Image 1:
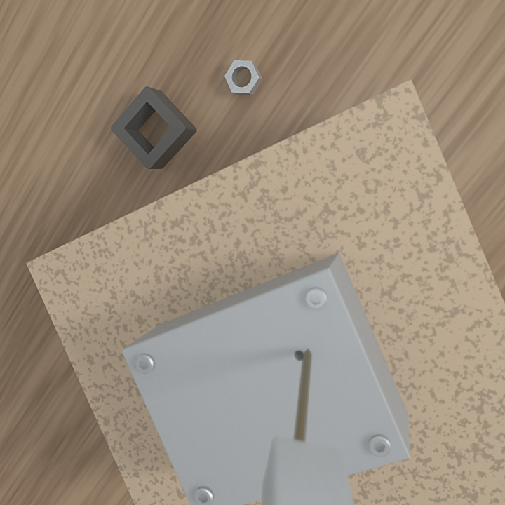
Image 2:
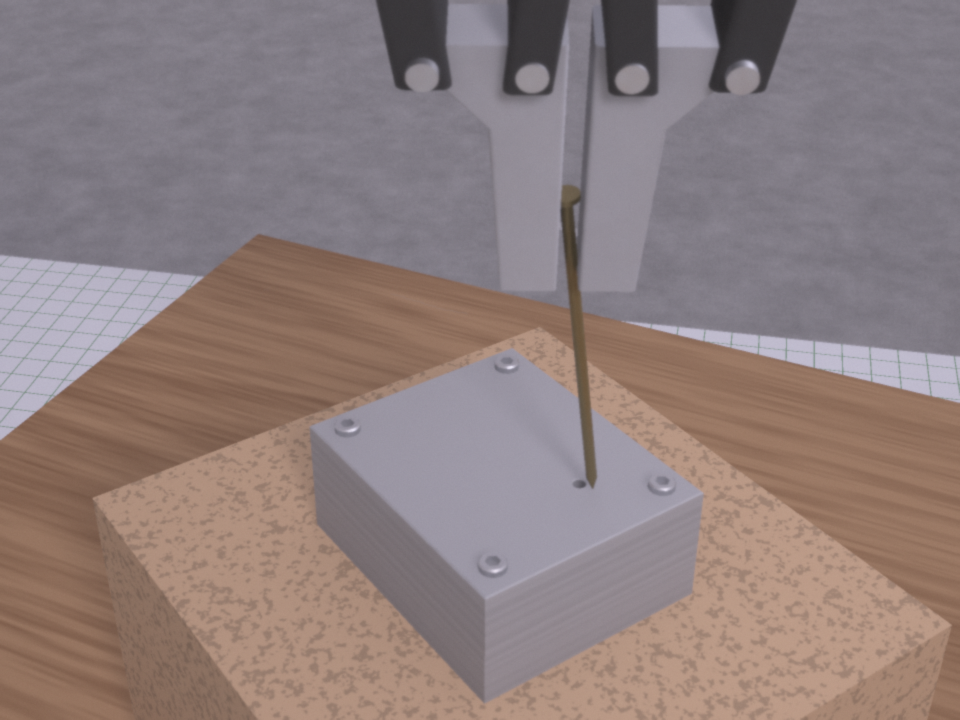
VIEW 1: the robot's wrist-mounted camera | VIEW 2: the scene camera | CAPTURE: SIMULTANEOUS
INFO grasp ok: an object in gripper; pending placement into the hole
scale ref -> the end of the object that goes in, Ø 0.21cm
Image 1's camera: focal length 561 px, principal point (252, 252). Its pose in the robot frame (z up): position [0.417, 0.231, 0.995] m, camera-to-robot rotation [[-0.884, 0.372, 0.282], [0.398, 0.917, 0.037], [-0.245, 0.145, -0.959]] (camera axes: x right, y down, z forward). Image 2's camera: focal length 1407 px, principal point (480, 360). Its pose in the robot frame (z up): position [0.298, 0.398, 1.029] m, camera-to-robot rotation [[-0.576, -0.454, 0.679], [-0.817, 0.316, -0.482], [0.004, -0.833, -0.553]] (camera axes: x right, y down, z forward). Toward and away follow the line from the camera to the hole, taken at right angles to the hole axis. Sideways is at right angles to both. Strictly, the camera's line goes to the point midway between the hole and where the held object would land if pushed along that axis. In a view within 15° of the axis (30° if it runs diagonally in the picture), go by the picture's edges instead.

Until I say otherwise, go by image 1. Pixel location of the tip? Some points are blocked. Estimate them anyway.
(308, 348)
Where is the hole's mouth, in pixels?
(298, 355)
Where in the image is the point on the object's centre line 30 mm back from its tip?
(301, 419)
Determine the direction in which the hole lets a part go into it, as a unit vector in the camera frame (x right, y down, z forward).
[0.25, -0.14, 0.96]
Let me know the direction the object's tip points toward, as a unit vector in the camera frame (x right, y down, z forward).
[0.14, -0.29, 0.95]
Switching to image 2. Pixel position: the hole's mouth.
(579, 483)
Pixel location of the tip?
(592, 488)
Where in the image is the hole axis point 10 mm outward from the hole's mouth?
(581, 440)
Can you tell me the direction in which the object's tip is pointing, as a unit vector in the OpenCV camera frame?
[0.12, 0.75, 0.66]
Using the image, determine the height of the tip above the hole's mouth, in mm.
0.2 mm
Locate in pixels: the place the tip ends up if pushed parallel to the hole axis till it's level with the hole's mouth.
(592, 489)
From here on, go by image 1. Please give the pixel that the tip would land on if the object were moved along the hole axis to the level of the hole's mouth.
(308, 348)
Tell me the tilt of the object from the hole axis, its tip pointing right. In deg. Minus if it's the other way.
-9
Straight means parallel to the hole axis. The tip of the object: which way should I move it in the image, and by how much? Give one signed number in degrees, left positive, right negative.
-9°
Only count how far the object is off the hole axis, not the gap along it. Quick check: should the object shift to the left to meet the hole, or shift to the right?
It should shift to the left.
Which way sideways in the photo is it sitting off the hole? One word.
right
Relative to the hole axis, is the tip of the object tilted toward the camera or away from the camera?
Toward
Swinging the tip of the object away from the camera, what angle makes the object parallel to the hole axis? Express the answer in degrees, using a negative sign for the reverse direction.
+5
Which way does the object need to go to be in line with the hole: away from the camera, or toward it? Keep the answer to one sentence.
It needs to go away from the camera.
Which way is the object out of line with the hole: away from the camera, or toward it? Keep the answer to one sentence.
It is out of line toward the camera.
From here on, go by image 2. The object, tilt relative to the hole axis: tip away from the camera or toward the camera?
Away
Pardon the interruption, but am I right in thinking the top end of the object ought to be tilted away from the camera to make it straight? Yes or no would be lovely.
Yes
